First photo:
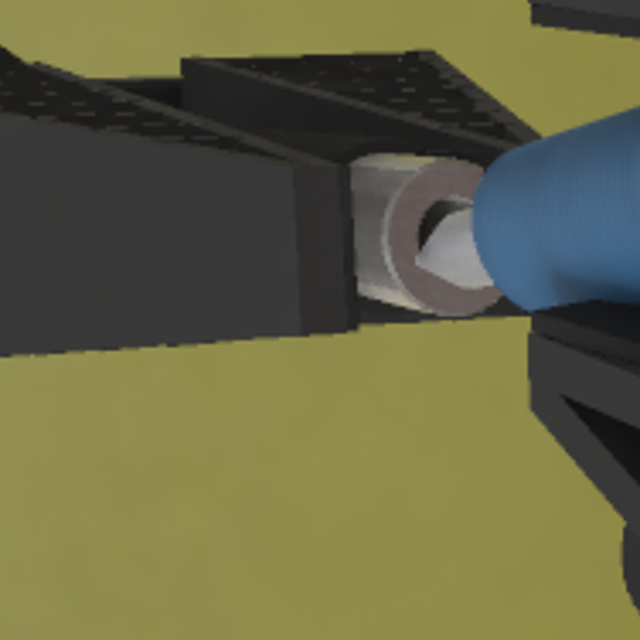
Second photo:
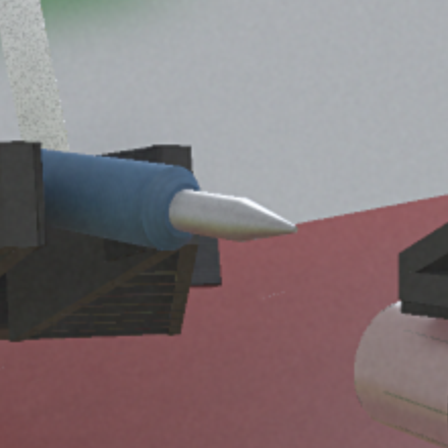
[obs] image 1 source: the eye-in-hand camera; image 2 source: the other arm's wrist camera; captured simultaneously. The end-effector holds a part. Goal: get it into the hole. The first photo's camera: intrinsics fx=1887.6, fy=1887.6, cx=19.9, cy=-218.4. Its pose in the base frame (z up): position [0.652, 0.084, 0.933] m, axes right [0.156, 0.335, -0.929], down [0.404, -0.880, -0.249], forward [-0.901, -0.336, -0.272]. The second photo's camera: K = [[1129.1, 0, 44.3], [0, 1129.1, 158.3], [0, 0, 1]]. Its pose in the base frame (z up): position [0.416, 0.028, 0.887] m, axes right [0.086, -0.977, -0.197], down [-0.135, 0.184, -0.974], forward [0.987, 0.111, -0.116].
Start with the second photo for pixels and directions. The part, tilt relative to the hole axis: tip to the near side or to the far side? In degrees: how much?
11° to the far side
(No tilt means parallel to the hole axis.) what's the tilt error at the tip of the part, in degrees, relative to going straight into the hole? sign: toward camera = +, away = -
-11°
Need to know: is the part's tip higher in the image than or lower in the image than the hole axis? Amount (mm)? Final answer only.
11.1 mm higher
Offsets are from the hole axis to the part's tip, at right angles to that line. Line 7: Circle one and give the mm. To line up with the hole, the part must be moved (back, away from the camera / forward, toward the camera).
Back, away from the camera, 2.9 mm
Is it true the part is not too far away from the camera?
Yes
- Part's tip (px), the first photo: [419, 261]
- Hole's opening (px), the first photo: [455, 237]
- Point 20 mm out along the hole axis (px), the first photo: [582, 259]
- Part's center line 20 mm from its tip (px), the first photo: [551, 229]
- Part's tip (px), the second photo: [295, 229]
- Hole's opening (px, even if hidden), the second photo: [398, 362]
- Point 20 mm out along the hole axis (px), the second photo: [273, 322]
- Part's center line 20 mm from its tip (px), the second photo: [171, 208]
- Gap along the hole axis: 16.7 mm
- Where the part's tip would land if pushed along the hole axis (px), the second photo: [404, 251]
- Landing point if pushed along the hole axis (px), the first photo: [327, 242]
